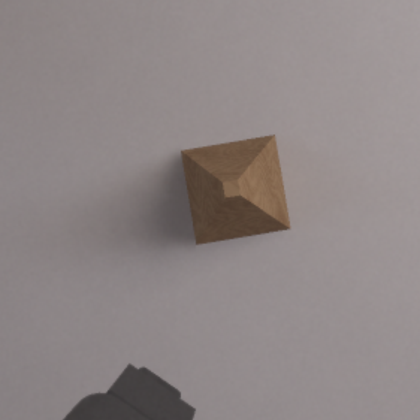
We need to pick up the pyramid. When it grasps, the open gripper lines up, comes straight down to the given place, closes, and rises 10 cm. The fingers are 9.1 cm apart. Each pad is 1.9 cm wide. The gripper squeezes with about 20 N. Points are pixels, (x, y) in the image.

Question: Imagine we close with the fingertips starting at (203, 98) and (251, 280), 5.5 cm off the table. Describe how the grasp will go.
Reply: It's held firmly, and lifts cleanly.
